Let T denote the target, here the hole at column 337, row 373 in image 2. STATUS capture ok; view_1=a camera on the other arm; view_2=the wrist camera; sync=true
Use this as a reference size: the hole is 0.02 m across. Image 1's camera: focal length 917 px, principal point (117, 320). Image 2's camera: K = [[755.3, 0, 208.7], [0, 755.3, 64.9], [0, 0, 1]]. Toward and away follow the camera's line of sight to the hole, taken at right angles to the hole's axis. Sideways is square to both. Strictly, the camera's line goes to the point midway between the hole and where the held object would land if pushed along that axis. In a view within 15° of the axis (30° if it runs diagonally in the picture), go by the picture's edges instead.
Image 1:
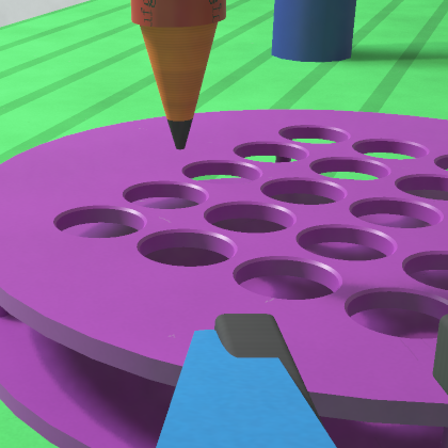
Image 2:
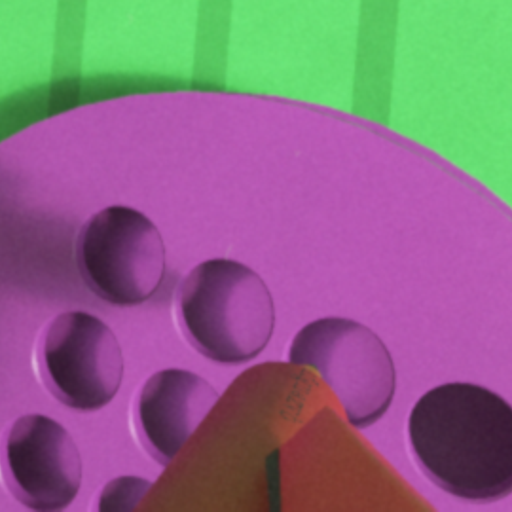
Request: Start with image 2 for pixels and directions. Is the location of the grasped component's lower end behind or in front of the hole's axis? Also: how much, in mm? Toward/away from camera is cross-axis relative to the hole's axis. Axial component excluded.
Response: 7.8 mm in front

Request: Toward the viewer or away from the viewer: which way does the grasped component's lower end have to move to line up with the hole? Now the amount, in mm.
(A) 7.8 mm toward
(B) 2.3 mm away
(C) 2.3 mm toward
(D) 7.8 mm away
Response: D

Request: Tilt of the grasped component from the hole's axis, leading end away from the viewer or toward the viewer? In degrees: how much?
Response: 3° away

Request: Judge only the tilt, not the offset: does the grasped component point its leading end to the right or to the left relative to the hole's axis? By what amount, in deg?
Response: 1° left
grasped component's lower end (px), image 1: (180, 148)
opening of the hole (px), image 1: (186, 246)
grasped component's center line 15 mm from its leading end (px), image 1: (179, 68)
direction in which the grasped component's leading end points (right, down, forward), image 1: [0.05, 0.88, 0.46]
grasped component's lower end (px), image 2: (312, 369)
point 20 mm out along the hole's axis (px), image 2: (317, 417)
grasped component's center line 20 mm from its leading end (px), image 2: (288, 418)
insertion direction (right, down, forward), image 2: [0.32, 0.03, 0.95]
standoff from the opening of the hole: 23.6 mm
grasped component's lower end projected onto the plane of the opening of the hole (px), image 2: (336, 325)
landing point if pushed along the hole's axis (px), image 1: (176, 262)
